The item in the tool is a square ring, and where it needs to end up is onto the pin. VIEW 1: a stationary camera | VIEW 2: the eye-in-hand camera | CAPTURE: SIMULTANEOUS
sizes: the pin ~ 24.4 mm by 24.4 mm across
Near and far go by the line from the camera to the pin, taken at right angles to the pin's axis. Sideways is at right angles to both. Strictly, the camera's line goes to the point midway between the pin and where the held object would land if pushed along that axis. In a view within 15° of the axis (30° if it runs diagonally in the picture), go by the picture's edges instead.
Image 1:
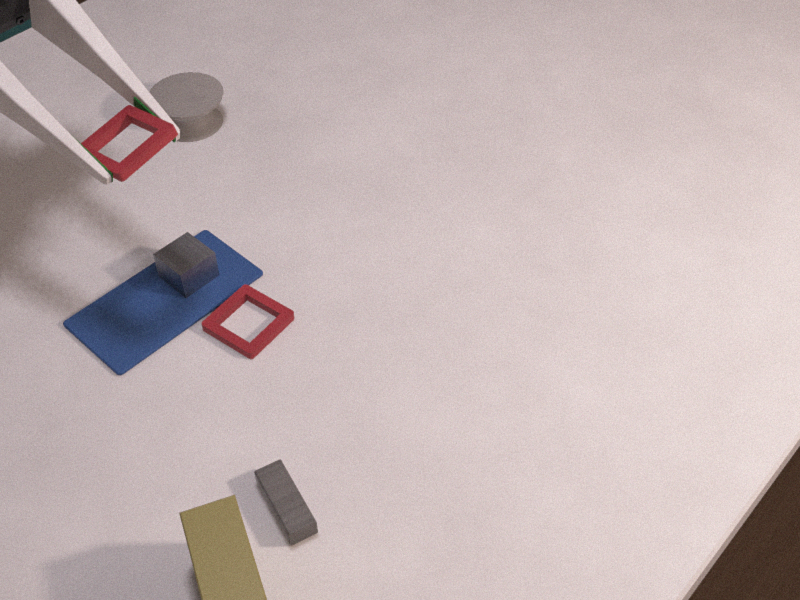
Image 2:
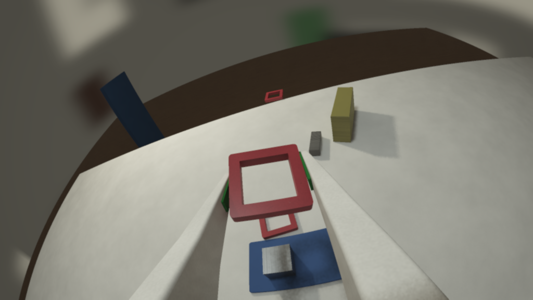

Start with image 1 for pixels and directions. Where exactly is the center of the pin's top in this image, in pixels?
[183, 253]

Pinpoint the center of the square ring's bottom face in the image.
[128, 146]

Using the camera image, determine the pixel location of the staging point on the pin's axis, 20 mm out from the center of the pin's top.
[177, 227]

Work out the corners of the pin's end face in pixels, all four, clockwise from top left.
[152, 254], [187, 231], [215, 252], [180, 275]

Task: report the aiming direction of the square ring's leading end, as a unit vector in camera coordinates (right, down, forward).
[0.22, 0.63, 0.74]

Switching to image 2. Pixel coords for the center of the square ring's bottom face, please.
[267, 183]

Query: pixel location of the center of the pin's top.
[276, 259]

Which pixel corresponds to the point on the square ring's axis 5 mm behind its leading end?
[266, 177]

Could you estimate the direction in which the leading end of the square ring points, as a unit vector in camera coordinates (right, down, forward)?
[0.11, 0.66, 0.74]

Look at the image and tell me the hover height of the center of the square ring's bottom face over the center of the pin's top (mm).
90.1 mm

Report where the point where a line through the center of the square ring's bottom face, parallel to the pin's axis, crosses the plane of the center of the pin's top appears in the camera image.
[297, 248]

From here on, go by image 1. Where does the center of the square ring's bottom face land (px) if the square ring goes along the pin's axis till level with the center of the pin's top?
[163, 277]

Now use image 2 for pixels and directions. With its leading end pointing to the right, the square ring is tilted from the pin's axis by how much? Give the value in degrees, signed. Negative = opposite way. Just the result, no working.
-6

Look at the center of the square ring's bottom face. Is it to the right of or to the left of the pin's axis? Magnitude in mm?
right, 20.0 mm

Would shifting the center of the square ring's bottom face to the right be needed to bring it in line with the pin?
no

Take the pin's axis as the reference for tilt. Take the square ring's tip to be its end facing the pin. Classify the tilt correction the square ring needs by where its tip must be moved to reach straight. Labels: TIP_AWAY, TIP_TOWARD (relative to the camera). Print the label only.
TIP_TOWARD

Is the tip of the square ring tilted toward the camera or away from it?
away

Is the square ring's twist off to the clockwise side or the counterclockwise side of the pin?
counterclockwise

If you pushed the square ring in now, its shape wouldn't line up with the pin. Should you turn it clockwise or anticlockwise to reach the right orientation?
Turn it clockwise.

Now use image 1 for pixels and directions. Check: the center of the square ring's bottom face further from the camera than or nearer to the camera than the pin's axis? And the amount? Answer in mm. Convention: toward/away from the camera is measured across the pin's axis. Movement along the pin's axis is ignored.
nearer, 14.6 mm

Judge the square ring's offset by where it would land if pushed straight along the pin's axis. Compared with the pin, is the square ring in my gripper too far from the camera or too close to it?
It's too close to the camera.
